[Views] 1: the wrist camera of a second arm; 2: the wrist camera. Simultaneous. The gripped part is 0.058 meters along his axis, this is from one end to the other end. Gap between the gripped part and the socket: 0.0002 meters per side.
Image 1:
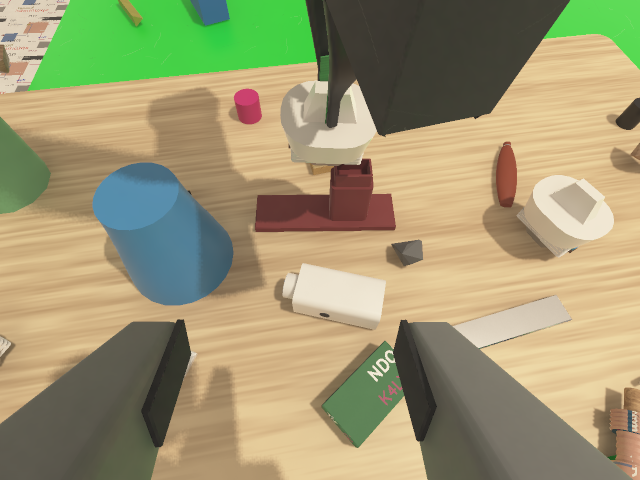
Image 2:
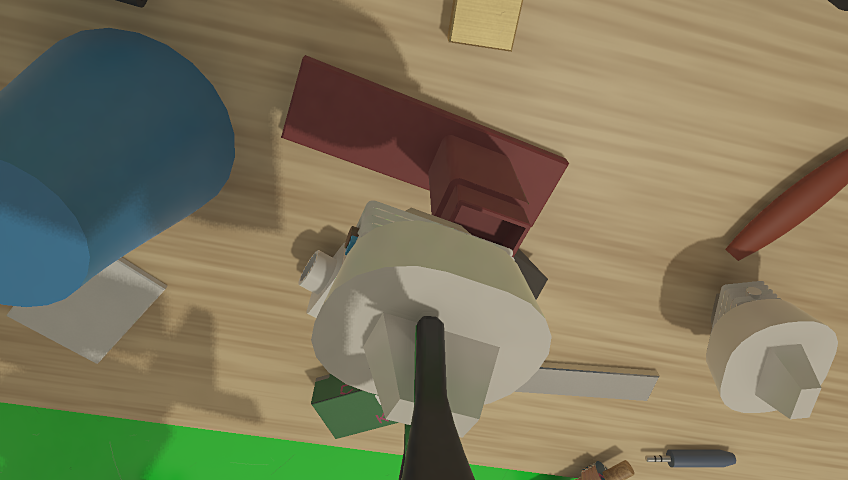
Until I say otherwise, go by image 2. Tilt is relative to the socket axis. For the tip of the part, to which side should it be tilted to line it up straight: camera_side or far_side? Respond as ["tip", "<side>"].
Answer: ["tip", "far_side"]
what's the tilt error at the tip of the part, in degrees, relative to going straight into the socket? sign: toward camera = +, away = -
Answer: +8°
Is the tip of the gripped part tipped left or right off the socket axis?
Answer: right
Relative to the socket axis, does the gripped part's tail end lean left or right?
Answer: left
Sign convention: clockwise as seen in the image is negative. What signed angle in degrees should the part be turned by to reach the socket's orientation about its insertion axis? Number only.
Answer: 2
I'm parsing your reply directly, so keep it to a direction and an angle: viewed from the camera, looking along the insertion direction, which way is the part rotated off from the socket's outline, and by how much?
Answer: clockwise 2°
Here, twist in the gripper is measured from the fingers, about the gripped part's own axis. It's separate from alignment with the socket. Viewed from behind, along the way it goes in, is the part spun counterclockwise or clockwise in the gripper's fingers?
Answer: clockwise
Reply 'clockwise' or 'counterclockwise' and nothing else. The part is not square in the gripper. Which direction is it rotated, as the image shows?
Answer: clockwise
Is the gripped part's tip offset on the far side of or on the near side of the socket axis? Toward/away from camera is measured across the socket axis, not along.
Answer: near side
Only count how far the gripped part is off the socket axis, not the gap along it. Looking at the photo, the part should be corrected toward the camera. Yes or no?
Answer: No
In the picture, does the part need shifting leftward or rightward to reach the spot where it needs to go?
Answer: It needs shifting rightward.
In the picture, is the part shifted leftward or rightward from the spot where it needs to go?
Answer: It's shifted leftward.
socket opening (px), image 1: (353, 167)
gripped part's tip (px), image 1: (325, 159)
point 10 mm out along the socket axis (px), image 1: (354, 156)
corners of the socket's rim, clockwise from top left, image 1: (336, 159), (368, 159), (370, 174), (337, 174)
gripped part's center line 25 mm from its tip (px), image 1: (328, 133)
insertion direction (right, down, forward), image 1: [-0.01, 0.48, 0.88]
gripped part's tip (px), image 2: (429, 227)
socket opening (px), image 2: (485, 233)
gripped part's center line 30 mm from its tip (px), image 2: (430, 308)
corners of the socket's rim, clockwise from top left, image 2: (461, 205), (526, 228), (507, 260), (445, 239)
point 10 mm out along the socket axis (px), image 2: (489, 251)
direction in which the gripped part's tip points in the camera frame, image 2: [0.00, -0.63, 0.77]
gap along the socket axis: 7.4 mm
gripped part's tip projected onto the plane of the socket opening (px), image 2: (428, 215)
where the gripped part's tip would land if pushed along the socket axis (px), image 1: (325, 167)
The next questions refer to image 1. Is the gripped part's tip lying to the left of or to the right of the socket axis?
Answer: left
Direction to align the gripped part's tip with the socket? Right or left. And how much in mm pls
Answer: right, 17.7 mm
